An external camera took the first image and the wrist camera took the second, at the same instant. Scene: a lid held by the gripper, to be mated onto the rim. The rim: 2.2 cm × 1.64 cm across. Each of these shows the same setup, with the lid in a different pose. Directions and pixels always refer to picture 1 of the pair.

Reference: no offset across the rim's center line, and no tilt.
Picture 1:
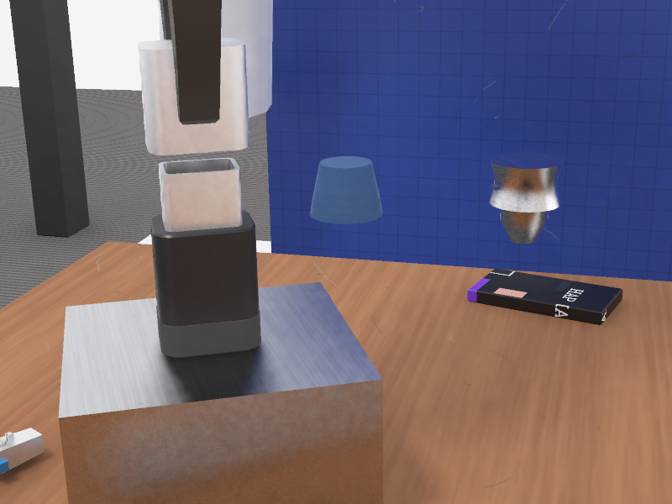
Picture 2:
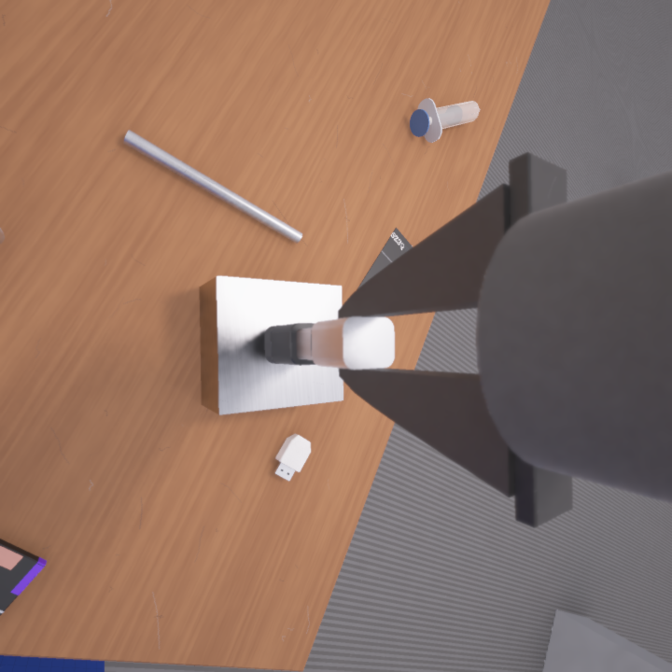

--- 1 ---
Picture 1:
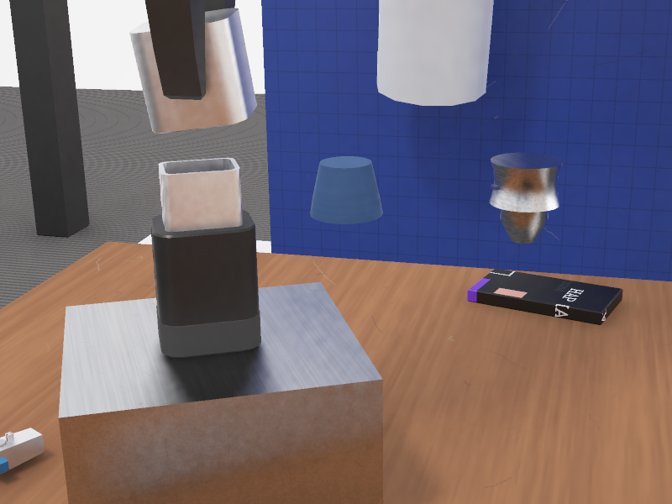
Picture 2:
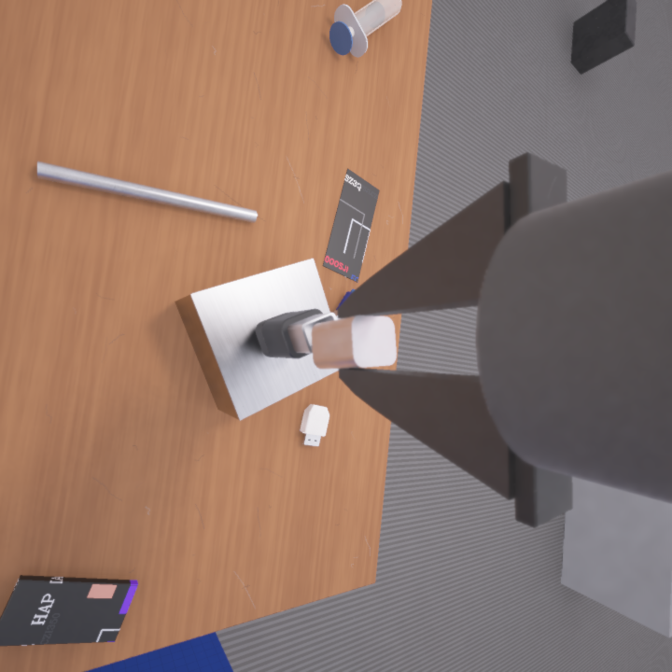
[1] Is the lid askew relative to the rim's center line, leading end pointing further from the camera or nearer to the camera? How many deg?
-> 3 degrees further
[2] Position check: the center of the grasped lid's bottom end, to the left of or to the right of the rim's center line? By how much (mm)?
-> 2.8 mm right
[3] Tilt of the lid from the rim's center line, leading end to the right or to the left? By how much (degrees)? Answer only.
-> 8 degrees right
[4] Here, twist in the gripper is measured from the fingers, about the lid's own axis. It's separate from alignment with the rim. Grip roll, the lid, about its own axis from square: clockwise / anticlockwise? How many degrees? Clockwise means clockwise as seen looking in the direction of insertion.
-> 0 degrees

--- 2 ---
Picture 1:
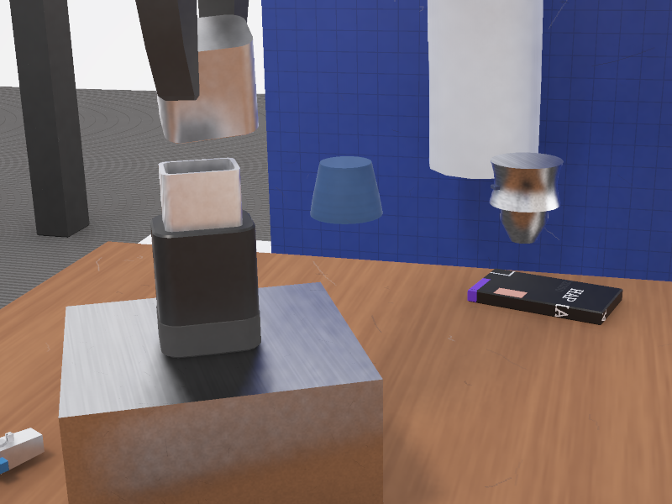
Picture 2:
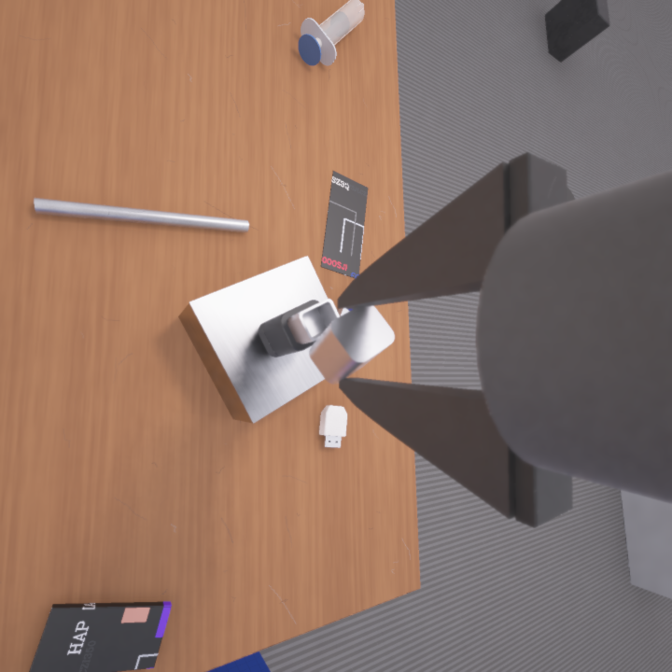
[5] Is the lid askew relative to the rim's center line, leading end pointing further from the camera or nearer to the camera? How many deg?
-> 18 degrees further
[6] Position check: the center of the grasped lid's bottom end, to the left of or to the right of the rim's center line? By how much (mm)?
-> 3.7 mm right
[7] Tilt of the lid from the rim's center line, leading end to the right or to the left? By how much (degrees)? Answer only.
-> 2 degrees right
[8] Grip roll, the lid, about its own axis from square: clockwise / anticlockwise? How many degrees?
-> 27 degrees anticlockwise
